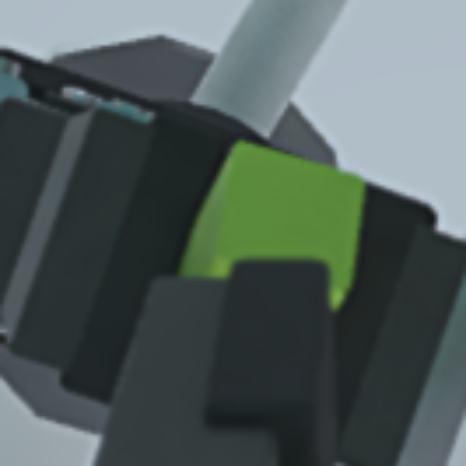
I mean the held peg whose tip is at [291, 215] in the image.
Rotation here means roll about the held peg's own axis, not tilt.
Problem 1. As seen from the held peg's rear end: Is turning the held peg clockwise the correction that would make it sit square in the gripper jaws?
no
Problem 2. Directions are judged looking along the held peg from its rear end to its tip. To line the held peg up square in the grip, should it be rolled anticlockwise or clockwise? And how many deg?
6° anticlockwise
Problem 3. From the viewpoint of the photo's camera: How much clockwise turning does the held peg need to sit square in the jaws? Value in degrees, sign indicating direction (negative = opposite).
6
